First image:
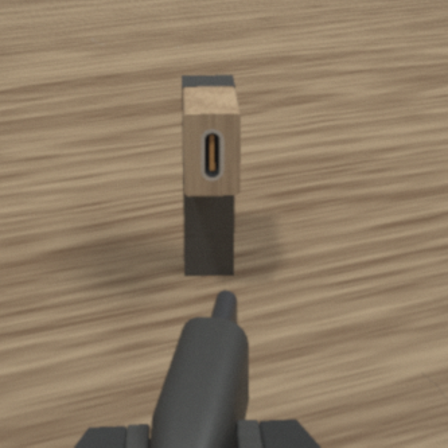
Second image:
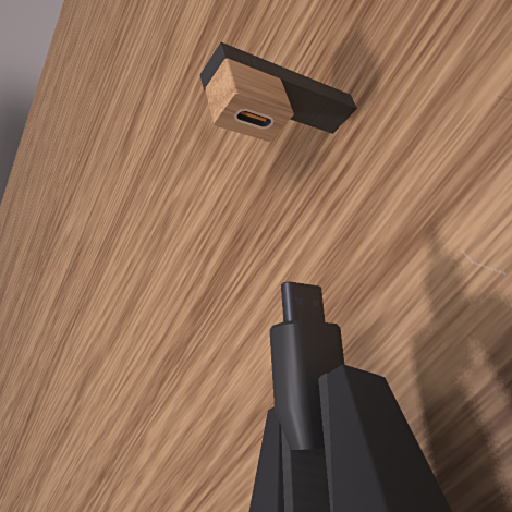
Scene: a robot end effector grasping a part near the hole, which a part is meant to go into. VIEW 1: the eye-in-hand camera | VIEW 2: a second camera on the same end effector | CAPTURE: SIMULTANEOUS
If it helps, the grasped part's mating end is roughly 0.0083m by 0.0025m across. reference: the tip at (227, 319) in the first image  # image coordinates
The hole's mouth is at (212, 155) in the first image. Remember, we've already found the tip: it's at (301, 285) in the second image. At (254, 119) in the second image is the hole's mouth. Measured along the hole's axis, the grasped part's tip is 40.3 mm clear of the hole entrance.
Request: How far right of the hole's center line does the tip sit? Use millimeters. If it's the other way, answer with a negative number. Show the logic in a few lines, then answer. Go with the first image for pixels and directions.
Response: Tip at (227, 319), hole at (212, 155)
Gap along the axis ≈ 40.3 mm
Pushed straight in, it lands at (209, 151)
Its miss has a component of 2.7 px left
Scale that way ≈ 5.88 px/mm
Offset = 2.7 / 5.88 = 0.5 mm
Final answer: -0.5
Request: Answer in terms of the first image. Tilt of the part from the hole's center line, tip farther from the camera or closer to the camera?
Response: Farther
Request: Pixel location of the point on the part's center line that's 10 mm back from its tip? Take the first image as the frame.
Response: (211, 382)
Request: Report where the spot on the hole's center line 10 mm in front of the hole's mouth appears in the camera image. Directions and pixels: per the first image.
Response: (216, 187)
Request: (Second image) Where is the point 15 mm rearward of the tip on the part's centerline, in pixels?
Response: (309, 375)
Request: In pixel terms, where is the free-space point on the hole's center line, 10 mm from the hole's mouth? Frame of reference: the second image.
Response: (265, 153)
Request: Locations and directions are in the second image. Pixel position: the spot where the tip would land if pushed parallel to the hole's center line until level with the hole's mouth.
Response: (250, 119)
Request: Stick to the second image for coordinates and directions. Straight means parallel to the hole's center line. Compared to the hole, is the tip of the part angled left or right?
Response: Right.
